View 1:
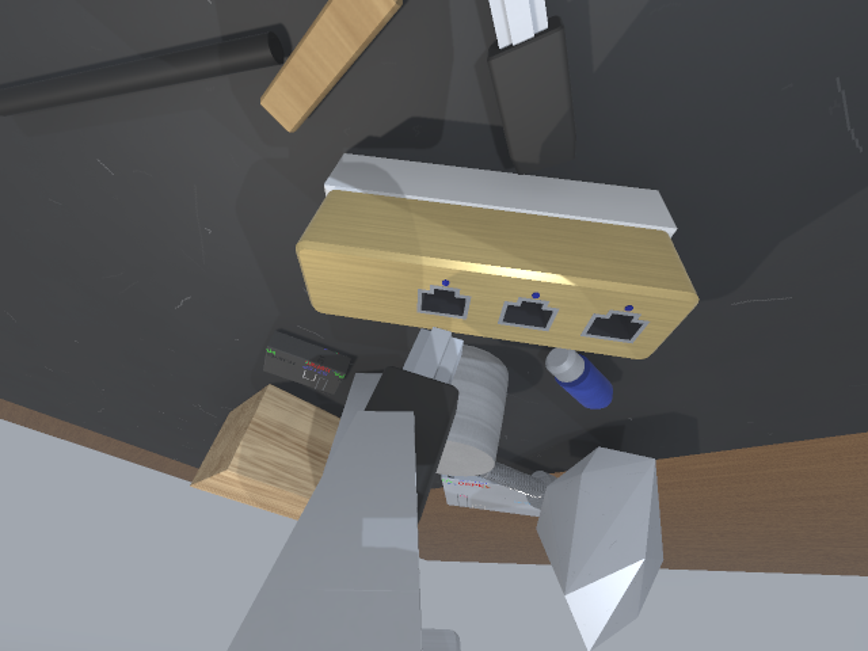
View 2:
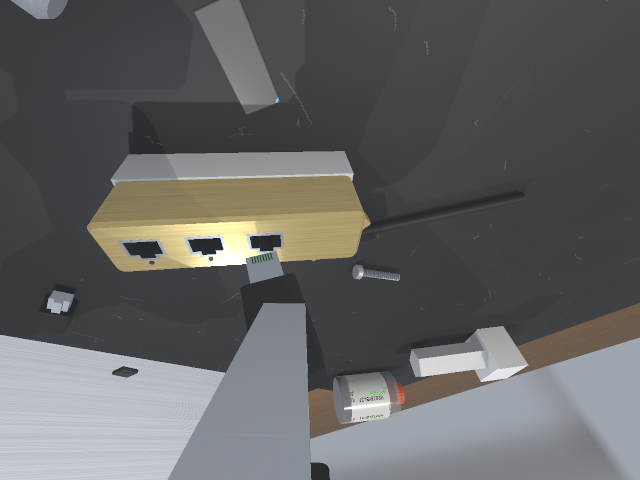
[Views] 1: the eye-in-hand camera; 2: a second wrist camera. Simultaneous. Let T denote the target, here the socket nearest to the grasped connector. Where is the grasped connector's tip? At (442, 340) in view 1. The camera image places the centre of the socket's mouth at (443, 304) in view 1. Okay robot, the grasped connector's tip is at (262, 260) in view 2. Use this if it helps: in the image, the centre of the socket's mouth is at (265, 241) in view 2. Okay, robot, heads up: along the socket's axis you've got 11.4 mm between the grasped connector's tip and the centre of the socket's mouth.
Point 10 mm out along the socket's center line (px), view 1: (438, 331)
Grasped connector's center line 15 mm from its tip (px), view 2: (270, 290)
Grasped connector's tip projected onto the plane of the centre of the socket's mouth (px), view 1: (446, 309)
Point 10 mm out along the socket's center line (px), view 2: (265, 260)

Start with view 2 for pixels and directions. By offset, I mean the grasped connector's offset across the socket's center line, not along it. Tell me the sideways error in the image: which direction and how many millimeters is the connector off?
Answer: Left, 1.4 mm
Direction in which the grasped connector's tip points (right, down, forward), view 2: [-0.32, -0.65, 0.69]

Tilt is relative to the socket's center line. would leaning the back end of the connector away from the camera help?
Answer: yes

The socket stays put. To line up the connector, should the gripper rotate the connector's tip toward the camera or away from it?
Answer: Rotate the tip 4.4° toward the camera.
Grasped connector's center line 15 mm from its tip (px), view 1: (422, 388)
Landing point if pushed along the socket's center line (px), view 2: (262, 238)

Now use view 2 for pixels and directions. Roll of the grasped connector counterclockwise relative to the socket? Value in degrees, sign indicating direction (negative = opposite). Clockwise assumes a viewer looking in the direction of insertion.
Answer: +2.5

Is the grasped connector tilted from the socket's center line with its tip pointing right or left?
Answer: Left

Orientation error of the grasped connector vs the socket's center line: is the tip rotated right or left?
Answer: Left

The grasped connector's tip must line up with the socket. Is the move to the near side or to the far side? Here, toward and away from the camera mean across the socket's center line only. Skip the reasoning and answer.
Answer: Far side

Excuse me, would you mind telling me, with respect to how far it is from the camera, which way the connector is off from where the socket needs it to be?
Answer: Too near the camera

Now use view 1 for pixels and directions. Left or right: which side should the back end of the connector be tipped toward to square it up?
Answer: Right
